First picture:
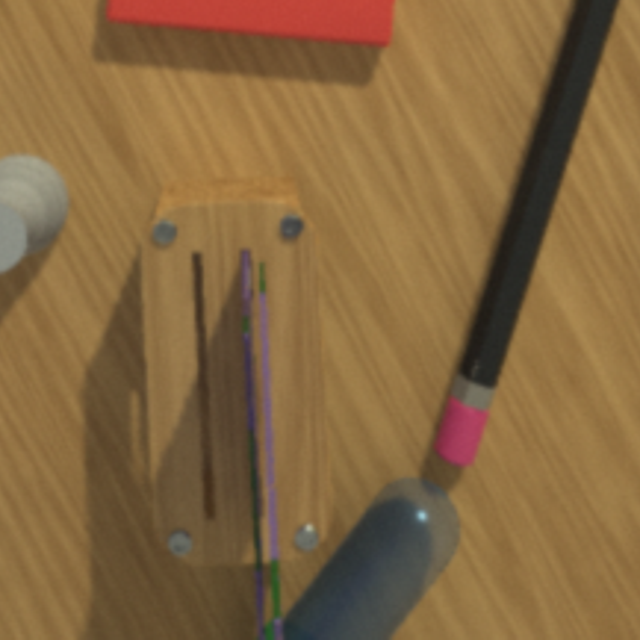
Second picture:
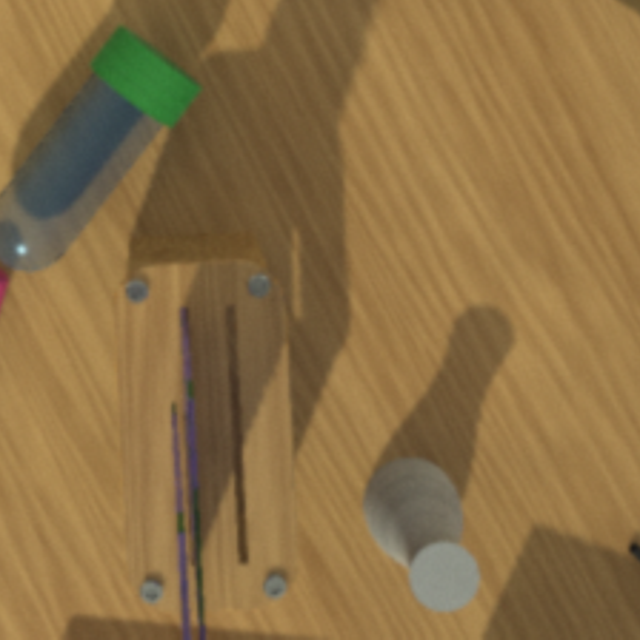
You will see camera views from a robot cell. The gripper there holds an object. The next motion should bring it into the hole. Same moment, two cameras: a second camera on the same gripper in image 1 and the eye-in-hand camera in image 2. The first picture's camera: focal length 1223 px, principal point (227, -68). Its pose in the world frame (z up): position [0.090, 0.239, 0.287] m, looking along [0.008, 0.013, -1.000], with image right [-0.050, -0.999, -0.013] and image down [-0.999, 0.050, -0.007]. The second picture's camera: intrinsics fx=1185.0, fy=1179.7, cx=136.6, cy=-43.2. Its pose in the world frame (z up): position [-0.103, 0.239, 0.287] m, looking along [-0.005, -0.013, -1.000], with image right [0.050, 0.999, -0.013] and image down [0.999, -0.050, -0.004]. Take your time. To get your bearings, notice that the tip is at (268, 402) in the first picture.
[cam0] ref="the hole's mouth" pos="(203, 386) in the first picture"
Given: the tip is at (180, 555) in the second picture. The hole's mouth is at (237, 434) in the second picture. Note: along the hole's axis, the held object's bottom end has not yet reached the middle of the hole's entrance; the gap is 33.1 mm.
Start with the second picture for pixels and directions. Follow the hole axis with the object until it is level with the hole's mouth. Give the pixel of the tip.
(177, 477)

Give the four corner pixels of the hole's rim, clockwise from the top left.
(225, 306), (235, 305), (248, 563), (238, 563)

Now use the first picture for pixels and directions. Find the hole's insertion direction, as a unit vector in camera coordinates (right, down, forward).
[0.01, 0.01, 1.00]

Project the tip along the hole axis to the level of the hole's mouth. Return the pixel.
(265, 341)

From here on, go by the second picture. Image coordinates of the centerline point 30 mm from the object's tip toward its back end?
(184, 613)

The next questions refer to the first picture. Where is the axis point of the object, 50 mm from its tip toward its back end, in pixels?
(277, 602)

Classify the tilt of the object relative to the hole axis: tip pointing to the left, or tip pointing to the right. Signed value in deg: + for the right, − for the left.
-0.5

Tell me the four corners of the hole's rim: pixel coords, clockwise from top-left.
(191, 253), (202, 252), (215, 519), (204, 519)

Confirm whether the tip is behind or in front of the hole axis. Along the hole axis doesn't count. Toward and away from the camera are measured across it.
in front

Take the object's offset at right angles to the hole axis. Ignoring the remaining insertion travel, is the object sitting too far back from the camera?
No.

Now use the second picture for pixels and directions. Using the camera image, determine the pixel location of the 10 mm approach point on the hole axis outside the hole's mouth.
(240, 454)

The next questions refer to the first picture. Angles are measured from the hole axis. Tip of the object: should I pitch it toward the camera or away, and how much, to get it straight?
Away, 10.6°

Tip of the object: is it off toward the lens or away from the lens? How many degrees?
Toward the lens, 10.6°

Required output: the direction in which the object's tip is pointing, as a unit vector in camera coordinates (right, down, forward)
[0.01, -0.18, 0.98]
